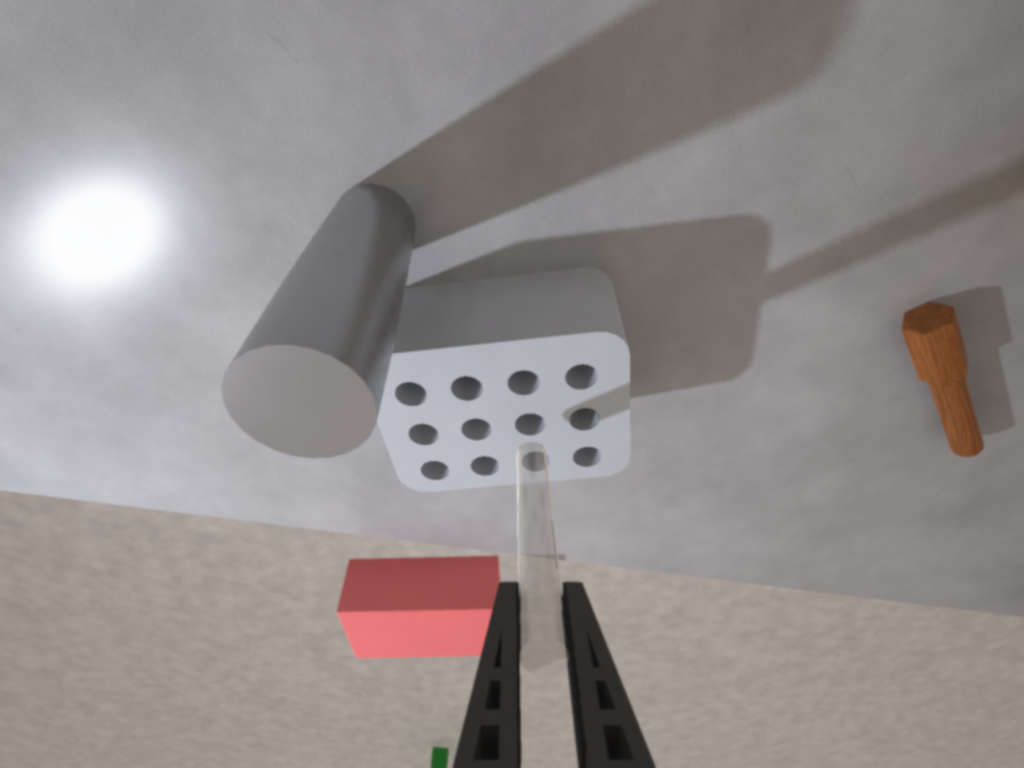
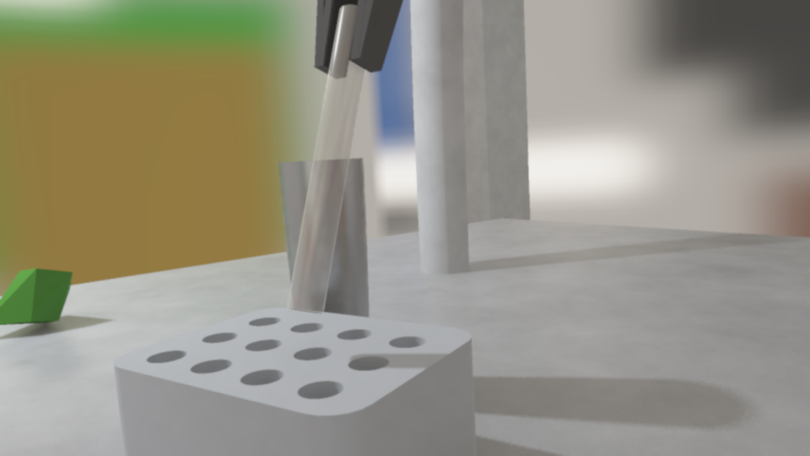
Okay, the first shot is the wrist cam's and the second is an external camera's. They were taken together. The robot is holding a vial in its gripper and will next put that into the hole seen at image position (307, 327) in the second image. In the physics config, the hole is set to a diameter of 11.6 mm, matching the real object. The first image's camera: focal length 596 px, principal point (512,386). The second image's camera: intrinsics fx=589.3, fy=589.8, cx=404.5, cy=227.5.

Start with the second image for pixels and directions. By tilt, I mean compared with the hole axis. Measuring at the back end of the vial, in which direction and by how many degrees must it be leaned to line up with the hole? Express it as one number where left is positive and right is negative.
+14.2°
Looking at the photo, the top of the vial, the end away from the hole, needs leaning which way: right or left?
left
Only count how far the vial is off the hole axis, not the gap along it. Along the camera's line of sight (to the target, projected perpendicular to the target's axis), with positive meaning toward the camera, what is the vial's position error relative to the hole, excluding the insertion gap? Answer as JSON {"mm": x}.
{"mm": 30}
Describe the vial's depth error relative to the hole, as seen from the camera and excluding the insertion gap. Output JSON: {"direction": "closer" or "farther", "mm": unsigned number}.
{"direction": "closer", "mm": 30}
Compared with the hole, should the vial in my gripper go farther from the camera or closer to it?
It should go farther from the camera.
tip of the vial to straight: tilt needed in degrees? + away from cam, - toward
+12.1°
